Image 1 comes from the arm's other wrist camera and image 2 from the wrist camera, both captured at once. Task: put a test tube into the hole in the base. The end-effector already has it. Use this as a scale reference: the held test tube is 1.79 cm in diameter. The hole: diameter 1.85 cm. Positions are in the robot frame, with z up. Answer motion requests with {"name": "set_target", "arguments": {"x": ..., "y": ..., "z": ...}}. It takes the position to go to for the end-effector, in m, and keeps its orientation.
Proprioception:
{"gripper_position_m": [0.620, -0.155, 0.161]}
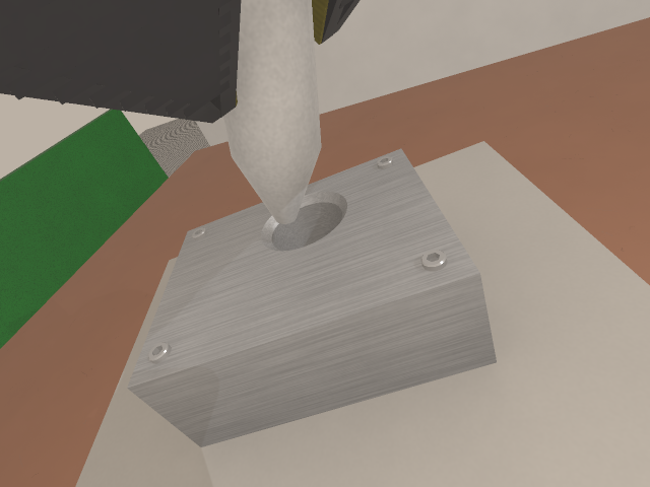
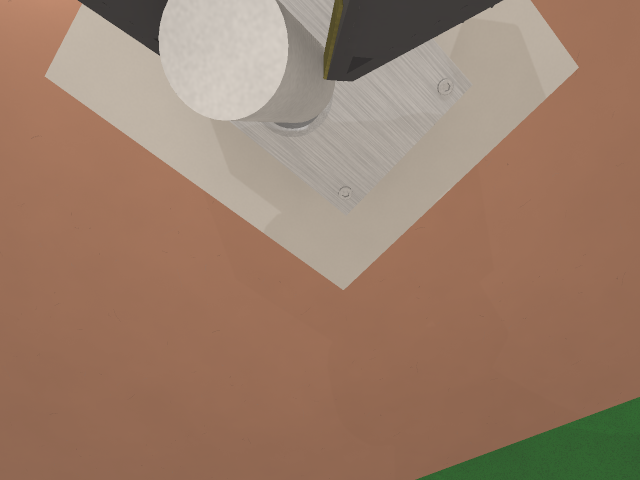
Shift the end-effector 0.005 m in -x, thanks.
{"name": "set_target", "arguments": {"x": 0.615, "y": -0.155, "z": 0.161}}
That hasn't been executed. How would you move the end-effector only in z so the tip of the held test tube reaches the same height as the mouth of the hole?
{"name": "set_target", "arguments": {"x": 0.620, "y": -0.155, "z": 0.156}}
